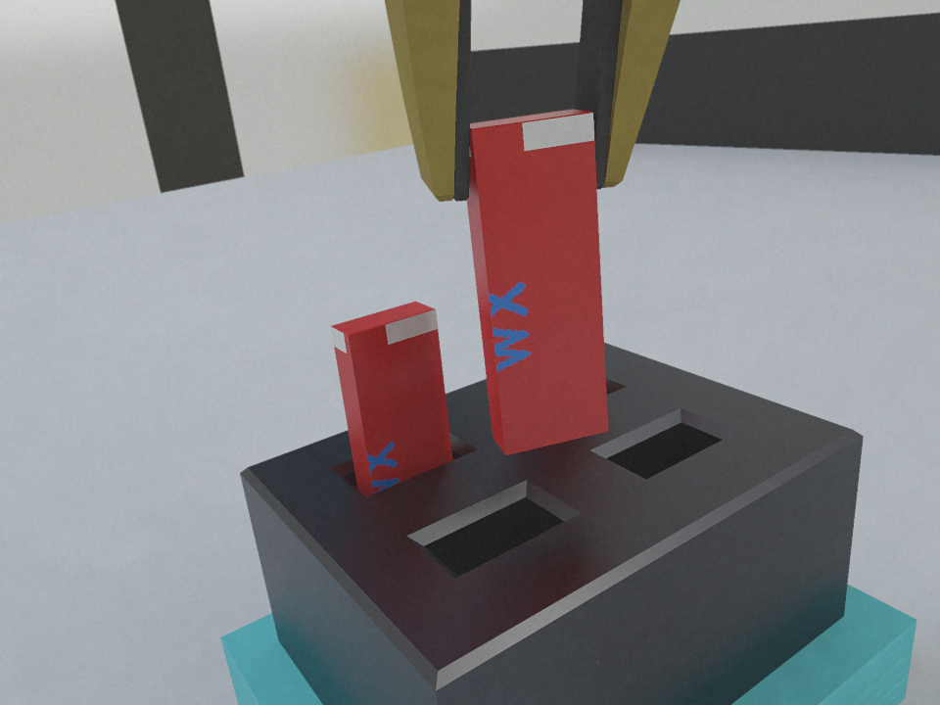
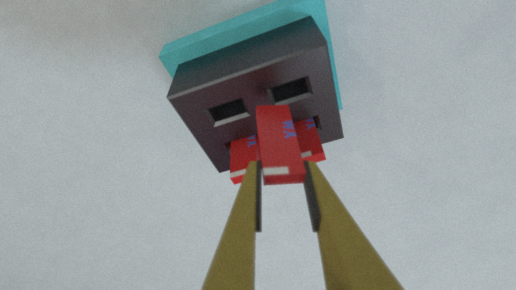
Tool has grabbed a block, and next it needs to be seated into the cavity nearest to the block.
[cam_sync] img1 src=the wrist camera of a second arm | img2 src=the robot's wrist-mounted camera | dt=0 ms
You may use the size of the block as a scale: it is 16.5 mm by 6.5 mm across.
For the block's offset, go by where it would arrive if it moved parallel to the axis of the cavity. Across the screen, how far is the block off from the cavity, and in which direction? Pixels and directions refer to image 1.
9.5 mm to the right

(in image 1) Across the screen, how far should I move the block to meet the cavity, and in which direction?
9.5 mm to the left

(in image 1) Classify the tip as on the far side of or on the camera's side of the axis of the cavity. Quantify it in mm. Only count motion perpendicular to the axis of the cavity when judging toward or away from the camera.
6.5 mm to the far side

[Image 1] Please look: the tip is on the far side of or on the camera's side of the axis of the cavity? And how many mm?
6.5 mm to the far side

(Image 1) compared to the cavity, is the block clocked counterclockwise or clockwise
clockwise

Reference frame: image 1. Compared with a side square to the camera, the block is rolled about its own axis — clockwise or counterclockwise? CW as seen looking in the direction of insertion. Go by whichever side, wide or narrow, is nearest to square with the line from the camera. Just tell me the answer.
counterclockwise

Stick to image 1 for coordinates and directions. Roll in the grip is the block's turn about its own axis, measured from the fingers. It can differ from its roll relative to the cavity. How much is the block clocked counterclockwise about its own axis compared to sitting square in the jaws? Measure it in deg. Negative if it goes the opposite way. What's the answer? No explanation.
0
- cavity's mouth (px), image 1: [494, 524]
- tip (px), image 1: [550, 434]
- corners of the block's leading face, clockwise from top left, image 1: [492, 437], [591, 414], [608, 431], [505, 456]
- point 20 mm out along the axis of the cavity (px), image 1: [483, 405]
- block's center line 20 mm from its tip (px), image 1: [540, 312]
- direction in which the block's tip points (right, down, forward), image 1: [0.11, 0.92, 0.37]
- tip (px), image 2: [271, 110]
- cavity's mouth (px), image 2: [290, 92]
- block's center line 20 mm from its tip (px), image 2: [276, 135]
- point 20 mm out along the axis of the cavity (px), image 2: [295, 114]
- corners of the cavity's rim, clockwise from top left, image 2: [270, 90], [306, 79], [309, 94], [275, 104]
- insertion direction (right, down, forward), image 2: [-0.06, -0.67, 0.74]
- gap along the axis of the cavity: 11.1 mm
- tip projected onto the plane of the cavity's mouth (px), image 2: [270, 98]
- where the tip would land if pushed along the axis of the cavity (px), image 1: [553, 496]

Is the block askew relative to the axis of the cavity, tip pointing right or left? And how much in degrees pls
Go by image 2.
1° left

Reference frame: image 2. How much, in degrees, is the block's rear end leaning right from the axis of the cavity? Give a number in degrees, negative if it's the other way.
1
